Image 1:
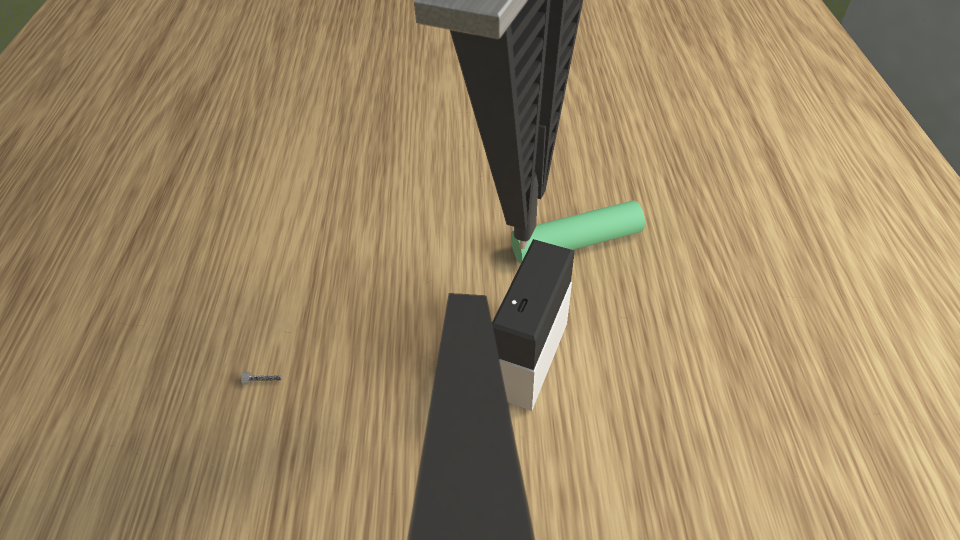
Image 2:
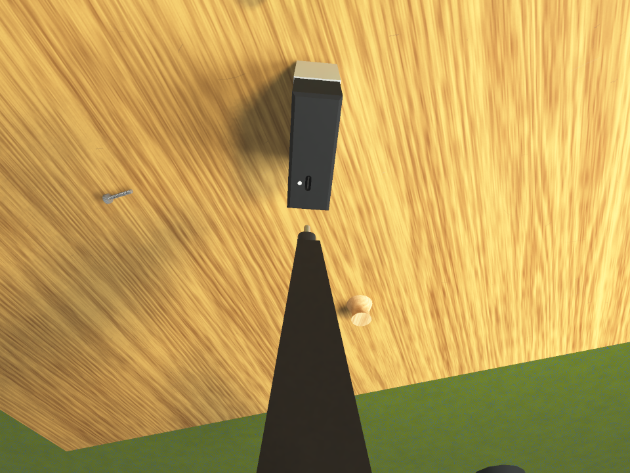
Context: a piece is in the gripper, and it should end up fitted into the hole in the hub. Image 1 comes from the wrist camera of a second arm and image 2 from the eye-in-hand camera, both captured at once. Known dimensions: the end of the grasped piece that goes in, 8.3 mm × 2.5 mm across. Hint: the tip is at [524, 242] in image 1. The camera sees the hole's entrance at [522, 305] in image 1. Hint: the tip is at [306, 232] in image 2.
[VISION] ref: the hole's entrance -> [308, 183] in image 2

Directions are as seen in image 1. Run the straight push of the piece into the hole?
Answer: Yes. It's lined up and straight, so slide it straight in.

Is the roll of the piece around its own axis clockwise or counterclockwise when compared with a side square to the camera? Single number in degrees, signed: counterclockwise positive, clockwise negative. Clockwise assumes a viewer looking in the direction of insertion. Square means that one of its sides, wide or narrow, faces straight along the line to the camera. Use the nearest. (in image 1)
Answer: -19
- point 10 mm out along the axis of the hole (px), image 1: [523, 292]
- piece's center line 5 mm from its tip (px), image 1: [524, 234]
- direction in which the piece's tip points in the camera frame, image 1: [0.03, 0.65, 0.76]
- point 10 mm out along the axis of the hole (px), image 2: [307, 193]
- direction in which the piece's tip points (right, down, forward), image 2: [0.00, -0.59, 0.81]
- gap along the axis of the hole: 43.8 mm
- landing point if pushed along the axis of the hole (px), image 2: [308, 183]
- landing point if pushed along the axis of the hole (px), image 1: [522, 305]
